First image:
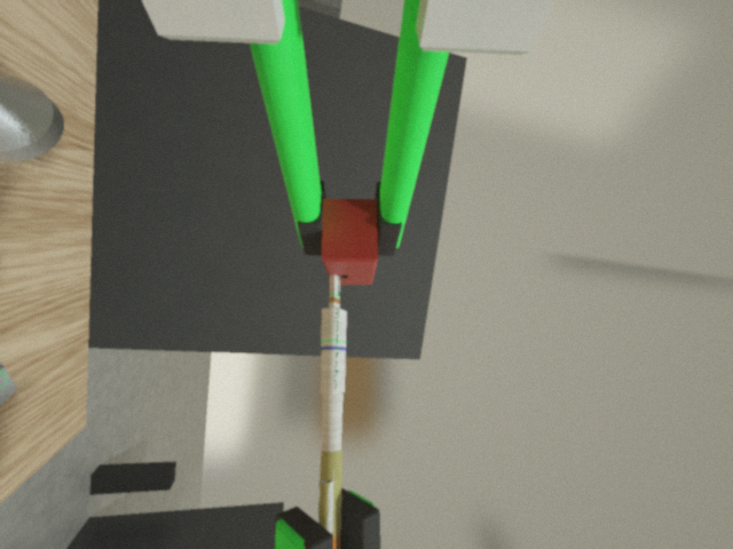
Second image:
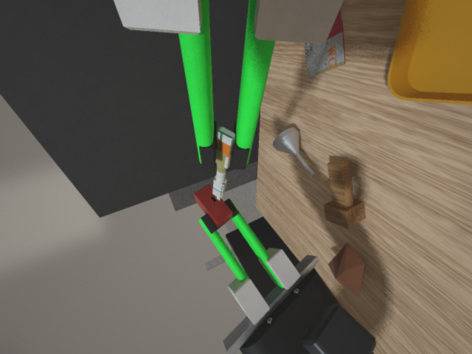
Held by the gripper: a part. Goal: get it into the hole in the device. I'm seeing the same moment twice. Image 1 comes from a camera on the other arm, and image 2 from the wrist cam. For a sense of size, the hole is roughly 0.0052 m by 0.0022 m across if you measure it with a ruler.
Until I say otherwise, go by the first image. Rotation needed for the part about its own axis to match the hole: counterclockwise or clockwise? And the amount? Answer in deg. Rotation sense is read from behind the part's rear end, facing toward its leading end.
Can't tell exactly from this view: somewhere between 54 degrees clockwise and 13 degrees clockwise. I'd look again from closer, or from another side.
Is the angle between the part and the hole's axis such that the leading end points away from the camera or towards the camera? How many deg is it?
3 degrees away
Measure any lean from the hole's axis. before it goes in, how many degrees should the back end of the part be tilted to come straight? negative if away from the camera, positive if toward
-3°
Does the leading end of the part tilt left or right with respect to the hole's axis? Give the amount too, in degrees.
1 degree right
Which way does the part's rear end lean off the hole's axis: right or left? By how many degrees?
1 degree left
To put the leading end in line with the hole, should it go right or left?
right
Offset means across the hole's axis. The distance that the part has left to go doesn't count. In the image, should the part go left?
No
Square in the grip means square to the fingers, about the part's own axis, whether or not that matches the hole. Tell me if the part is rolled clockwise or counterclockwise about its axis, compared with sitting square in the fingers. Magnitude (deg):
Hard to tell from this view: somewhere between 58 degrees clockwise and 17 degrees clockwise. A closer look or another angle would help.
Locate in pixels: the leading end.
x=335, y=276
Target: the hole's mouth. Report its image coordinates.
x=344, y=276
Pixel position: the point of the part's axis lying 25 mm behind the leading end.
x=333, y=344
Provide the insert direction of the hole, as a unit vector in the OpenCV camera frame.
[-0.02, -0.97, 0.24]
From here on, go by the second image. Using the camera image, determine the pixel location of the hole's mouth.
x=213, y=199
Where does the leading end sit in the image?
x=217, y=198
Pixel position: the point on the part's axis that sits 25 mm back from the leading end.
x=219, y=187
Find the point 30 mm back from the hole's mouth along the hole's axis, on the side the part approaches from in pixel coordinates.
x=213, y=184
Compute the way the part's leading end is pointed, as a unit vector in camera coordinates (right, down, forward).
[-0.13, 0.45, 0.89]
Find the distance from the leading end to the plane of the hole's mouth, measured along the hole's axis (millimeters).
0.3
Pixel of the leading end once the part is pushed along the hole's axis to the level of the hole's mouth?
x=217, y=198
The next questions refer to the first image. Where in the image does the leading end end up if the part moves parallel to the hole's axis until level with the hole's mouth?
x=335, y=275
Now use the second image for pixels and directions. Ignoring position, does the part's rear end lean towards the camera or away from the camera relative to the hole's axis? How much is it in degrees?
2 degrees towards
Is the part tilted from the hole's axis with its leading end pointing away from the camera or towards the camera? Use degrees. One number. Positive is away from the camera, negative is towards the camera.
2
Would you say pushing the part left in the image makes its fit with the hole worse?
No
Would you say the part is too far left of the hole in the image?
No
